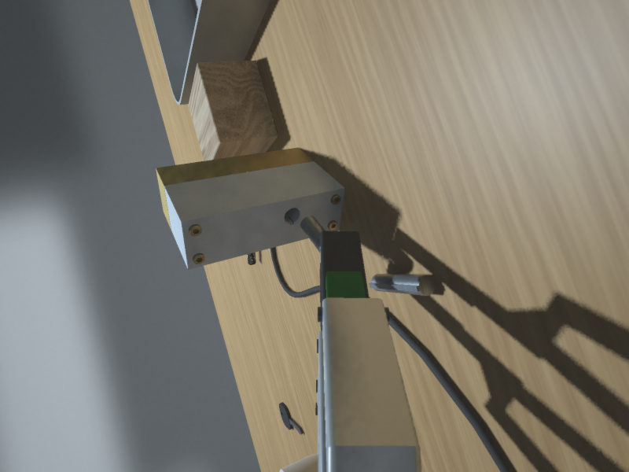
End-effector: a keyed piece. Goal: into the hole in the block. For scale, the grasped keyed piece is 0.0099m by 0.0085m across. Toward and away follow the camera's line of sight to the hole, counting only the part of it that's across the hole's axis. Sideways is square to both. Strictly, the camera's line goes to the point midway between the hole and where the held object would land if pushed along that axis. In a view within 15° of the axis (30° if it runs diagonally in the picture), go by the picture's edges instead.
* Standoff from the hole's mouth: 8 mm
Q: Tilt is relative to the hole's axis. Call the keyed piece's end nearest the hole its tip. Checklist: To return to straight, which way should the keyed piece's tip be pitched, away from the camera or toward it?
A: The tip should be pitched 5° away from the camera.
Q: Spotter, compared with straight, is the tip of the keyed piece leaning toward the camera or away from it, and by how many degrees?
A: Toward the camera, 5°
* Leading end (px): [307, 222]
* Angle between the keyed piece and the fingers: 29°
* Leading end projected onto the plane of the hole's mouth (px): [300, 214]
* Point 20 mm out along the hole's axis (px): [311, 237]
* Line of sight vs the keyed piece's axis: 49°
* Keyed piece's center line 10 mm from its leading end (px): [317, 234]
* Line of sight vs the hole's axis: 42°
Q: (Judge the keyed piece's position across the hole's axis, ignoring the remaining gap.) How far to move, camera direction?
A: 3 mm toward the camera.
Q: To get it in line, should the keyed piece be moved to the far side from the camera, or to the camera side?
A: To the camera side, 3 mm.
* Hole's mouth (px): [292, 216]
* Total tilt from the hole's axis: 6°
